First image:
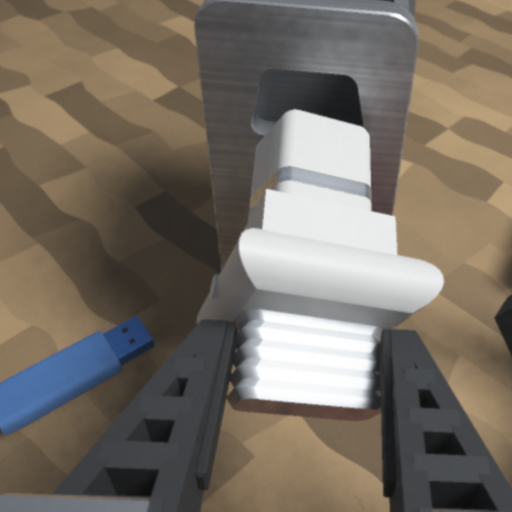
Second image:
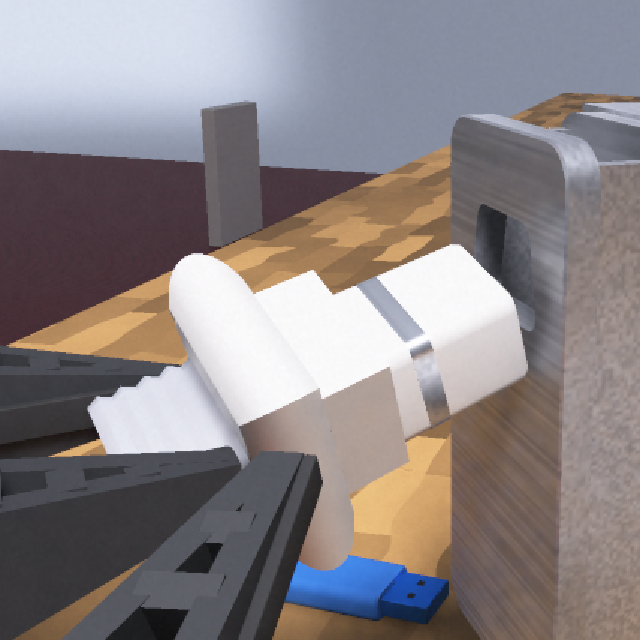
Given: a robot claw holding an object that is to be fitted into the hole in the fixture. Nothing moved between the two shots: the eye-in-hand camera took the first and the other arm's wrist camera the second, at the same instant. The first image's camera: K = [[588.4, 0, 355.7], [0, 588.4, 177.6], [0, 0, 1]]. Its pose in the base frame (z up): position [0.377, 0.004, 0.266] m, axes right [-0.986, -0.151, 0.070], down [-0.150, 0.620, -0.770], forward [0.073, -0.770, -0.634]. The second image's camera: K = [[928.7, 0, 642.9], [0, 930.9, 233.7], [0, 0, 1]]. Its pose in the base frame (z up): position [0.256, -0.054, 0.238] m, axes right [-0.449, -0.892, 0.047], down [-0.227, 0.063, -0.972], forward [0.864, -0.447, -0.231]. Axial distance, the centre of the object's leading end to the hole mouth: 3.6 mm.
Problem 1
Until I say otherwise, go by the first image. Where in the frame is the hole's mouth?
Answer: (308, 106)
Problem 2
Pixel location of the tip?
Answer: (317, 139)
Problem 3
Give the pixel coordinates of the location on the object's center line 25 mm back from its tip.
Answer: (314, 241)
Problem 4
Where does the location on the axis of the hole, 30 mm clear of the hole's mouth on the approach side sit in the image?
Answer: (290, 198)
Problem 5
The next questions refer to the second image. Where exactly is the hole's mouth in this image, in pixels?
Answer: (501, 263)
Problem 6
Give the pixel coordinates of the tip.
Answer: (487, 303)
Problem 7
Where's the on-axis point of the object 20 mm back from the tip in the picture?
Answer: (374, 358)
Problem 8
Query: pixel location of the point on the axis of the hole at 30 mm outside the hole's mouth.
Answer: (315, 284)
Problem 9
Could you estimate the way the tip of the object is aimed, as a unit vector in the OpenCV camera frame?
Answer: [0.78, -0.37, 0.51]
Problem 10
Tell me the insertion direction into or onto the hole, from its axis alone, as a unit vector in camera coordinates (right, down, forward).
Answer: [0.84, -0.09, 0.54]
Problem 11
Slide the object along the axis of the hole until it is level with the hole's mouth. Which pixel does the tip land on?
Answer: (507, 301)
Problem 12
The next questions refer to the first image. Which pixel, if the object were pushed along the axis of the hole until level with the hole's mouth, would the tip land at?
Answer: (319, 129)
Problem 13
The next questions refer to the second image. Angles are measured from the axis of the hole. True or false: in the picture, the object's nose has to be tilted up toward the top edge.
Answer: False
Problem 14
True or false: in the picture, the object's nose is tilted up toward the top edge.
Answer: True
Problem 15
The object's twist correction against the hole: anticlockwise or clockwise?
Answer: The twist correction is anticlockwise.
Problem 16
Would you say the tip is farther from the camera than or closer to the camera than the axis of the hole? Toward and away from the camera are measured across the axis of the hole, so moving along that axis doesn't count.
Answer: closer
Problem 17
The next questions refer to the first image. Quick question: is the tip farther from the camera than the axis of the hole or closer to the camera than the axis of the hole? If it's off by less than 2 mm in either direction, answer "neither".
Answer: farther
